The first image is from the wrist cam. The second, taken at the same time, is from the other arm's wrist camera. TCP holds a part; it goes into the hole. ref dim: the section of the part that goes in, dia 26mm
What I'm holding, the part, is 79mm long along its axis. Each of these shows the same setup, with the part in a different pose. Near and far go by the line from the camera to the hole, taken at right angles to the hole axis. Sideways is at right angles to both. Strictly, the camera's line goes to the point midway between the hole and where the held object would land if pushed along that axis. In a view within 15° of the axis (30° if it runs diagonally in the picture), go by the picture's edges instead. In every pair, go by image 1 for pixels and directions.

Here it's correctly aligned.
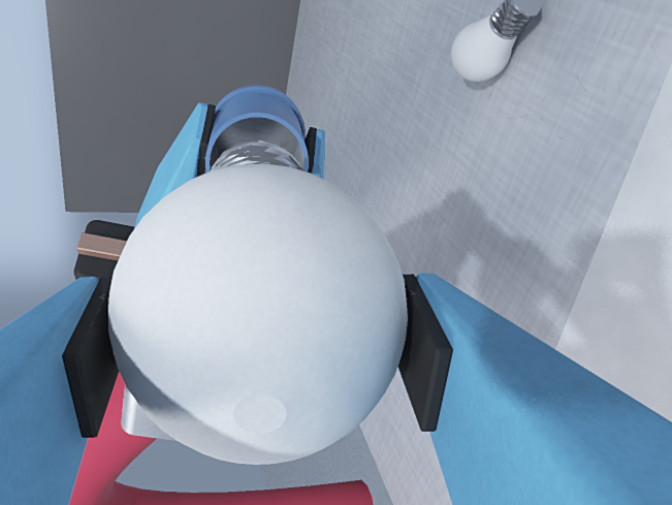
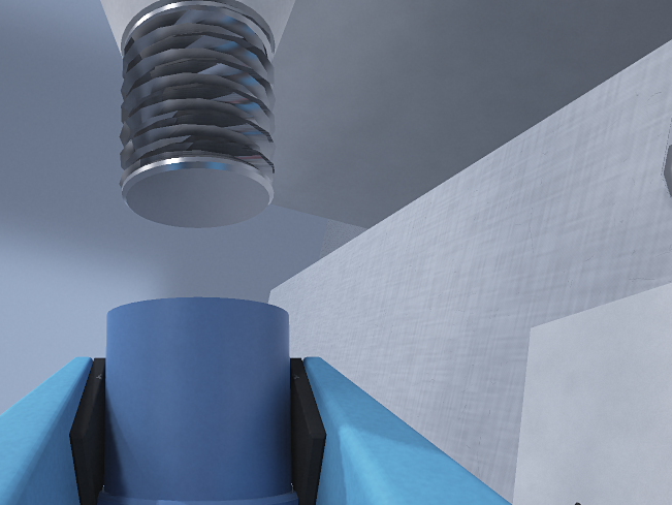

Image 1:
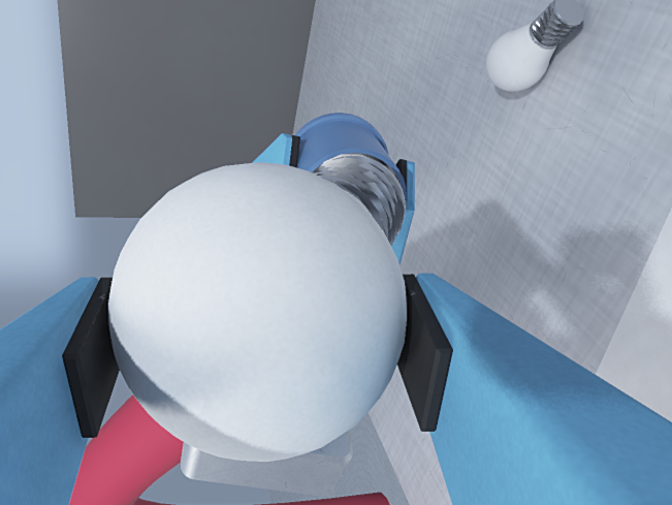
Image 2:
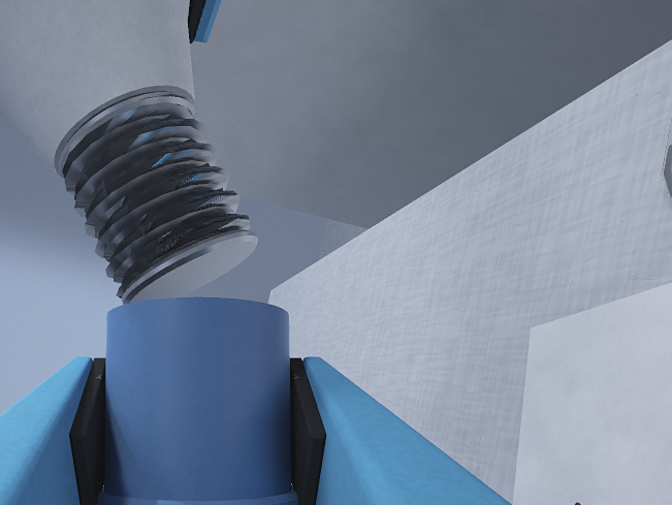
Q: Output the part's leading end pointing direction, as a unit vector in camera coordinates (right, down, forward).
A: [0.41, -0.42, 0.81]

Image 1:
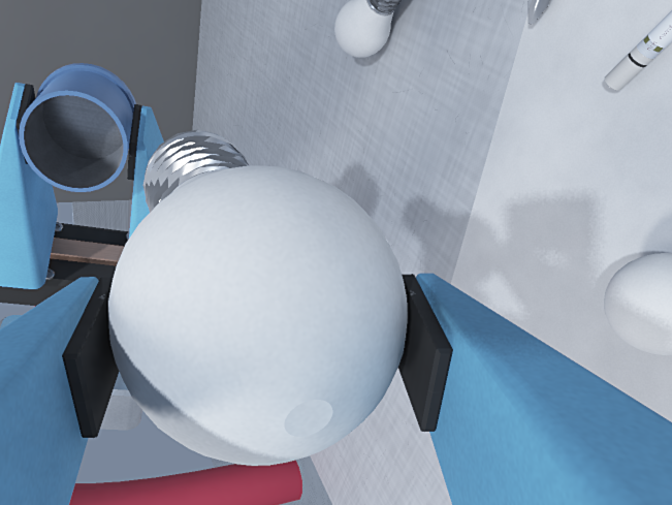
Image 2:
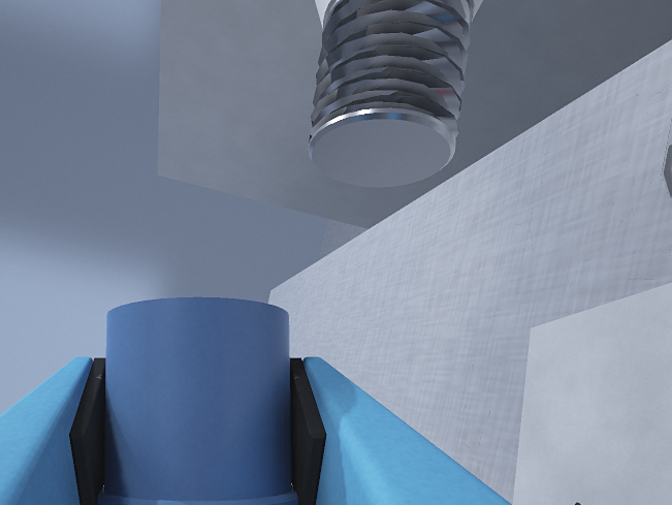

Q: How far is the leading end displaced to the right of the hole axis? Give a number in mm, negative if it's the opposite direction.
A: 31.7

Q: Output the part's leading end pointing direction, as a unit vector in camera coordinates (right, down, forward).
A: [-0.29, -0.54, 0.79]

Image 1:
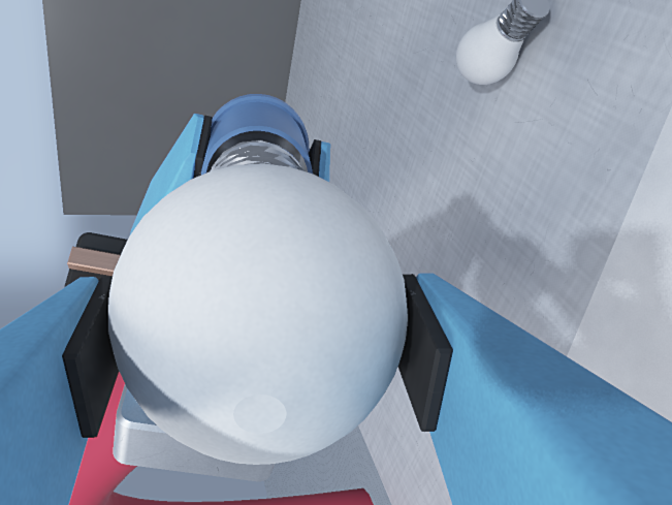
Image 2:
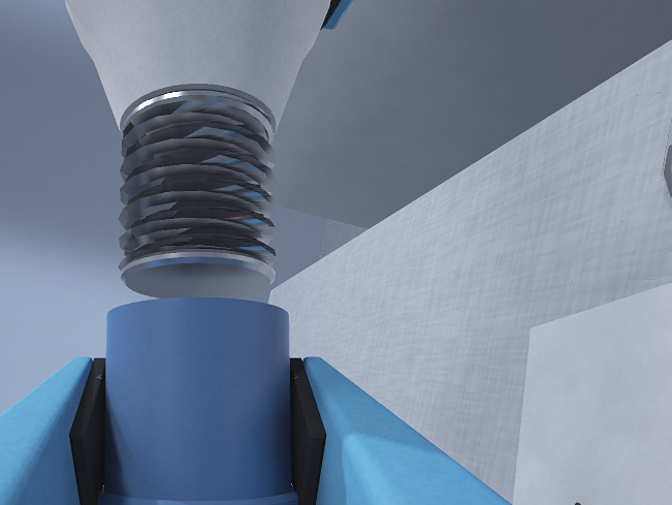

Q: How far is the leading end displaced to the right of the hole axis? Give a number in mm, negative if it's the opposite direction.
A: 0.0

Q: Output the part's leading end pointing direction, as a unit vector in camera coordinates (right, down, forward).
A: [-0.03, -0.50, 0.86]
